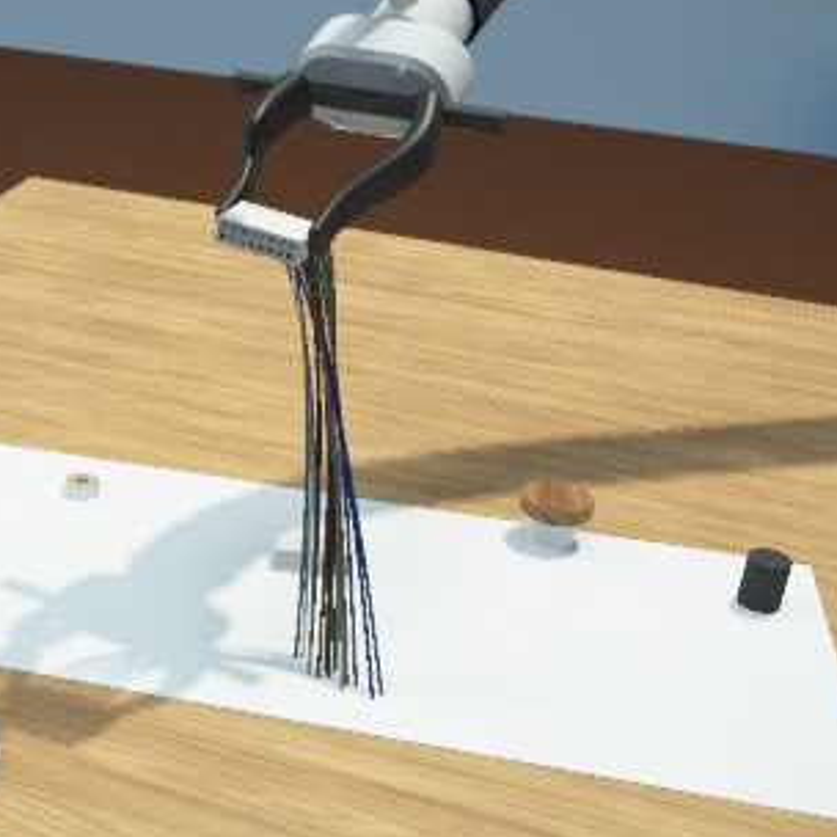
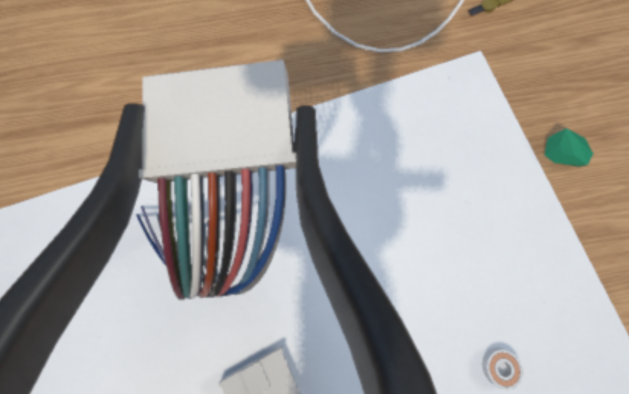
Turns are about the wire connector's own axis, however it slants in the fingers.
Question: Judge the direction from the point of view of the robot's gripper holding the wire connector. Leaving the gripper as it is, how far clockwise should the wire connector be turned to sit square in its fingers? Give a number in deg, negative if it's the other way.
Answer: 7.3
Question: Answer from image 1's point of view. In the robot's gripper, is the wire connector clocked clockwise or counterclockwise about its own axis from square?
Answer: Clockwise
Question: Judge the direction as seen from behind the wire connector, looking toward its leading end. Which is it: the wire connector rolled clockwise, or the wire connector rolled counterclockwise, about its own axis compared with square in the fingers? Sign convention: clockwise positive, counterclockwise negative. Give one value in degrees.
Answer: -7.3
